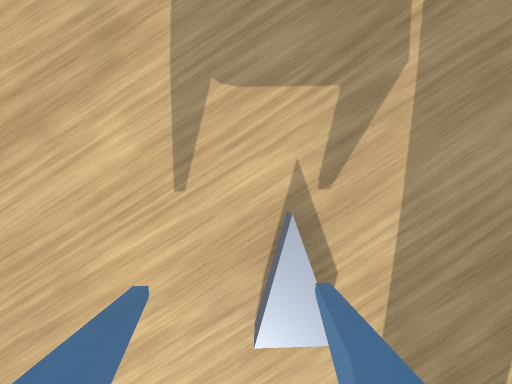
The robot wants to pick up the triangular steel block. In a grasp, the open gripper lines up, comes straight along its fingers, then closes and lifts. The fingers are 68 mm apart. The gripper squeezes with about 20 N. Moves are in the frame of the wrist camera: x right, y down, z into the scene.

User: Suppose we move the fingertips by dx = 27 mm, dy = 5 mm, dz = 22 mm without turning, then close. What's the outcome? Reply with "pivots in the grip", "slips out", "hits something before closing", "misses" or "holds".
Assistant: holds

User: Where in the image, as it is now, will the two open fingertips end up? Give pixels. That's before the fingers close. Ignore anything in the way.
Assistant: [221, 285] and [364, 283]

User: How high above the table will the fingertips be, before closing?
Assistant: 19 mm

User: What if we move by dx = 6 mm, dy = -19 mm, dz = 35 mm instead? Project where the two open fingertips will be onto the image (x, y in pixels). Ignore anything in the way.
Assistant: [182, 233] and [314, 231]

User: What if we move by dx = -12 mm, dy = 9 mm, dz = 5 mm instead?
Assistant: [124, 307] and [284, 305]

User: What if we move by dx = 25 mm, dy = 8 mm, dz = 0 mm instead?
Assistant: [209, 308] and [375, 306]

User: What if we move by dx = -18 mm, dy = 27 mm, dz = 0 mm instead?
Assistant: [104, 357] and [271, 354]

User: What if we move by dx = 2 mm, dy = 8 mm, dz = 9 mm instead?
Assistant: [159, 302] and [315, 300]

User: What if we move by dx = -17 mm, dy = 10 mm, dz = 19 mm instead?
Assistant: [125, 300] and [271, 298]

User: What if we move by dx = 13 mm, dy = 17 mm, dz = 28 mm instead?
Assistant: [193, 307] and [330, 305]

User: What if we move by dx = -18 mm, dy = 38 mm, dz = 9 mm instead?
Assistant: [115, 370] and [270, 368]
